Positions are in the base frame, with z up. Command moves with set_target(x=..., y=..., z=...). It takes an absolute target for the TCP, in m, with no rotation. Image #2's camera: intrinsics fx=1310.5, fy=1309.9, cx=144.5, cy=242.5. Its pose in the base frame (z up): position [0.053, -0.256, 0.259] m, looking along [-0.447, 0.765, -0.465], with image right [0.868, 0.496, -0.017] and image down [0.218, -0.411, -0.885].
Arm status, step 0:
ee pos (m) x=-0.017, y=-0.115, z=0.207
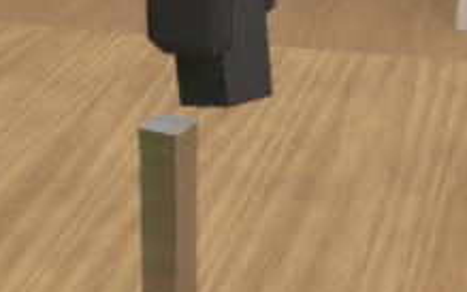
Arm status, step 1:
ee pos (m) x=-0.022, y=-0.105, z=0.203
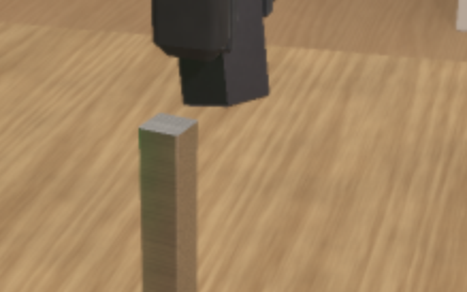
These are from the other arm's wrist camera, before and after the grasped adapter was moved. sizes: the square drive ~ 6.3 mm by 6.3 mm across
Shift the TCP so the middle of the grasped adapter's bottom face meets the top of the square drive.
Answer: set_target(x=-0.031, y=-0.105, z=0.197)
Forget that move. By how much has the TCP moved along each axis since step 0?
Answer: x=-0.005, y=0.010, z=-0.004
